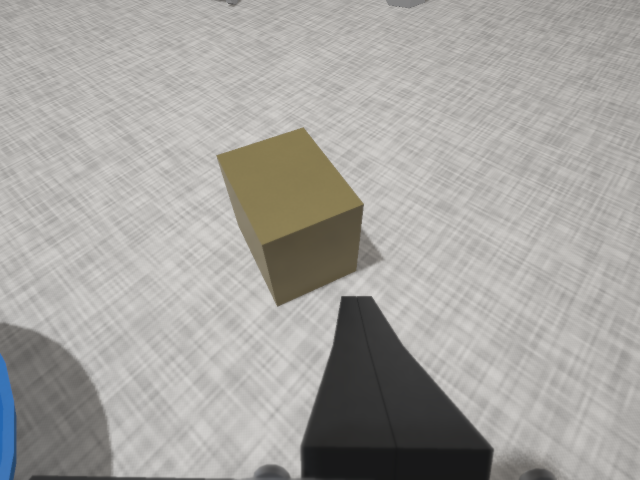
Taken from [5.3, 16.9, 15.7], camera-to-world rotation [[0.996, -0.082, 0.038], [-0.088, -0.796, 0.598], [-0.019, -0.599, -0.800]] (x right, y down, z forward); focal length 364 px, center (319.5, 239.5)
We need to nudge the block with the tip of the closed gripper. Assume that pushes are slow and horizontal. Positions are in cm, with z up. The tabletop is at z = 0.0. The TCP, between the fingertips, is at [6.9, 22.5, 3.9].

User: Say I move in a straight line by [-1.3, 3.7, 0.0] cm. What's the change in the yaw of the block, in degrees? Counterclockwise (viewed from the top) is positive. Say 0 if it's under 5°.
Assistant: 0
